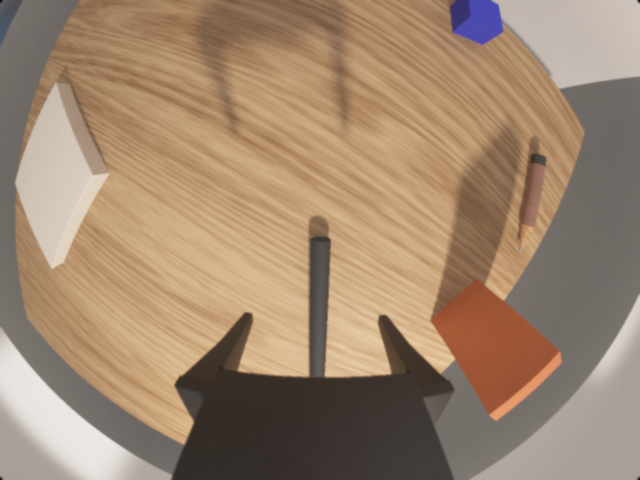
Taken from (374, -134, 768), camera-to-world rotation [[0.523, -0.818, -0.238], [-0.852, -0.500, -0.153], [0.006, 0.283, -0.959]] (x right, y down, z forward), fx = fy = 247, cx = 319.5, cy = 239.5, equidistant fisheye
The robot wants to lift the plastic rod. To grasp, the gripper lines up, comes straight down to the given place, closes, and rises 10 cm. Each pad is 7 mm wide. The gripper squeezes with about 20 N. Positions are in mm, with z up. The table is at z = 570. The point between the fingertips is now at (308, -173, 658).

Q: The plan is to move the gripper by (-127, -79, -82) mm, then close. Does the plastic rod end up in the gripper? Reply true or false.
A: true

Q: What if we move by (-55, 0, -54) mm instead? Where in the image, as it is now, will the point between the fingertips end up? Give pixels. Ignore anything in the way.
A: (281, 328)

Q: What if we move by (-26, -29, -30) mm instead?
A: (331, 337)
